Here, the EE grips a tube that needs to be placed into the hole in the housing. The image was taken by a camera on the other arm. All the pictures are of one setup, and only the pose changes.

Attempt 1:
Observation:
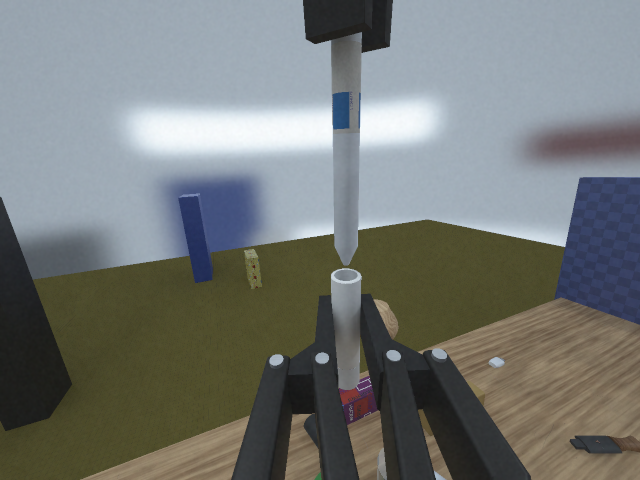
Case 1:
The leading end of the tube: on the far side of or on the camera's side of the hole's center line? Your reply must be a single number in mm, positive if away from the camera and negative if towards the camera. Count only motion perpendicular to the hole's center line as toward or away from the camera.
-0.1

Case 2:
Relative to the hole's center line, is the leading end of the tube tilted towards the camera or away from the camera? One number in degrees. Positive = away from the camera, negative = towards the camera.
0

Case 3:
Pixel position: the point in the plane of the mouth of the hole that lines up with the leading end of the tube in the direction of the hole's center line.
(346, 275)

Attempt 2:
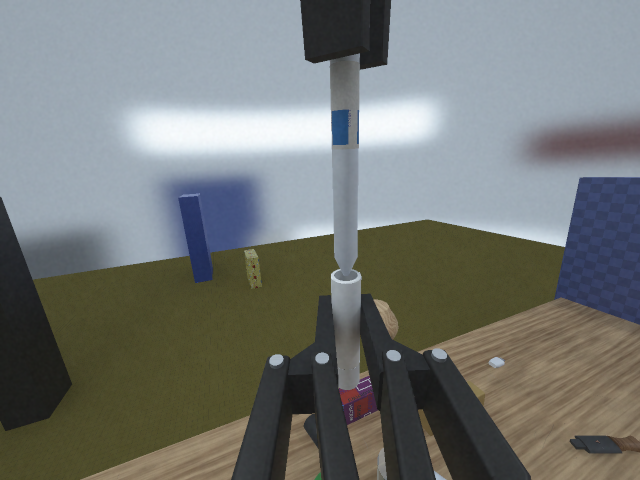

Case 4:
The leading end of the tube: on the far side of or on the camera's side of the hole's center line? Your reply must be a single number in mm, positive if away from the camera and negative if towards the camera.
0.0

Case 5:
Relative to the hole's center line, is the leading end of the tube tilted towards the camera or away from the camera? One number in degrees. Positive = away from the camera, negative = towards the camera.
0

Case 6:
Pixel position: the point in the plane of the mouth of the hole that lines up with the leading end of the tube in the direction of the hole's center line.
(345, 275)

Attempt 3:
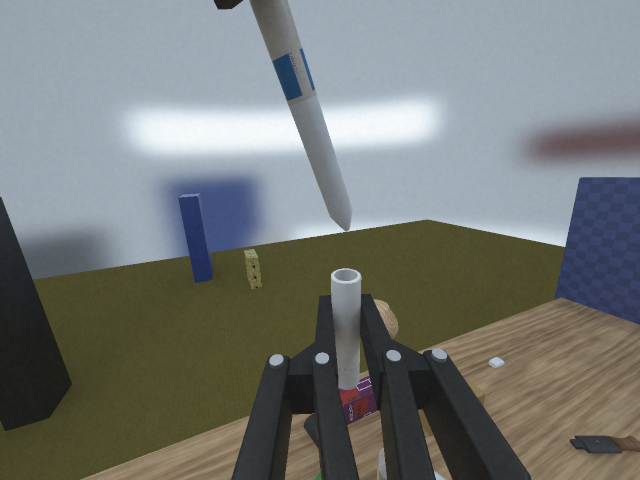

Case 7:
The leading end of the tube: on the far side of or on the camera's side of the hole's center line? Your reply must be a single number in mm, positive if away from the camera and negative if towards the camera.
5.2

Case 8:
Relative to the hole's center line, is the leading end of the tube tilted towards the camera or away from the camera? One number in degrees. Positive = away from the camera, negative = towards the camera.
14

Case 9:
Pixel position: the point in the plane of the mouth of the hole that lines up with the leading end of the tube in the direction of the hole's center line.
(347, 269)

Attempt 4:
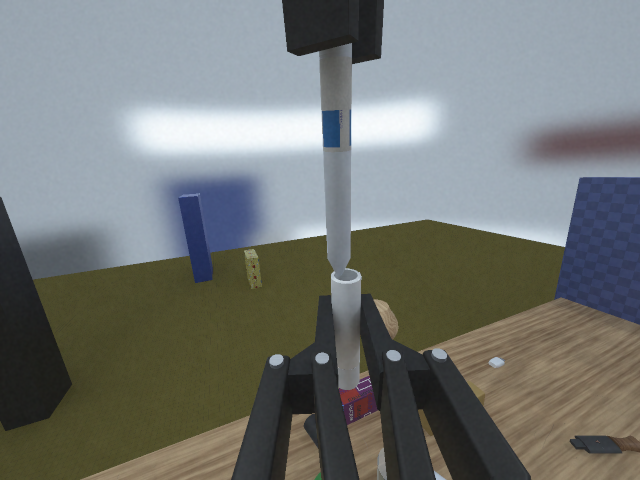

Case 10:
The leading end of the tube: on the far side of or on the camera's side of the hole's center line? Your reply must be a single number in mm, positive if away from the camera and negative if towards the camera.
0.0

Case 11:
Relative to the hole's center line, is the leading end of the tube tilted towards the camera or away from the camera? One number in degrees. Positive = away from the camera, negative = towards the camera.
6

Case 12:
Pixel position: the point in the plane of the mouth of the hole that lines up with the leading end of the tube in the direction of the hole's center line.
(339, 275)

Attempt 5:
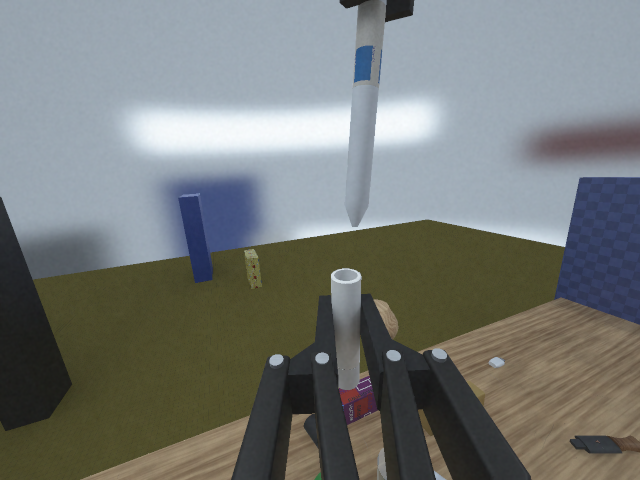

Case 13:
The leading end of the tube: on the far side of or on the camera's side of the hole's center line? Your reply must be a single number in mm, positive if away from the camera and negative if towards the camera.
2.9

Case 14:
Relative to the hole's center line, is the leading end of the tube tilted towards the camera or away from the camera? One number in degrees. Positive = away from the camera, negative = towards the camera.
-9

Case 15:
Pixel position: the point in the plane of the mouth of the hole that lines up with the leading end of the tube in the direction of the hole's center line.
(354, 272)
